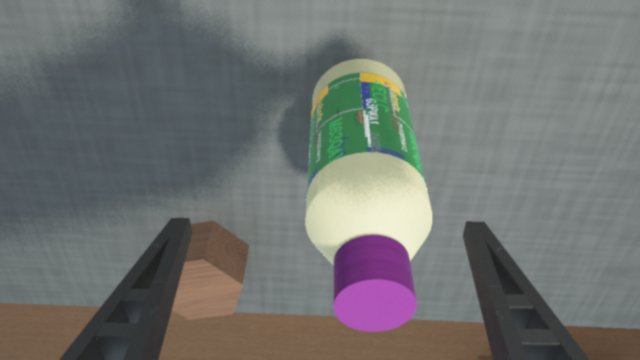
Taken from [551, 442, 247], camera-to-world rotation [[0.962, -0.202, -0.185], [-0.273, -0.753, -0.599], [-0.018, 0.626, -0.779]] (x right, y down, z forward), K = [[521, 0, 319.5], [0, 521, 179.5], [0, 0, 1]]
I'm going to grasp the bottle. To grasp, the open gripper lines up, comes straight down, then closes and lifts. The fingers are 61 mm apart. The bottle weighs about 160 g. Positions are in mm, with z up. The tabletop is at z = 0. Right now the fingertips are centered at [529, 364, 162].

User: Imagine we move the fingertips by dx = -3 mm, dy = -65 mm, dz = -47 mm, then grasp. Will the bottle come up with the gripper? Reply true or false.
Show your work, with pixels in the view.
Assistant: Open fingertips: [283, 261] and [449, 263]
Their height above the table: 115 mm
Way in: clear.
The fingers overlap it by 21 mm from their tips.
Width at the pads: 27 mm
Once gripped, the pads press on it head-on.
Weight: about 160 g
Center of mass: [364, 166], 1 mm horizontally from the middle of where it's gripped
The pads can hold that.
Answer: true
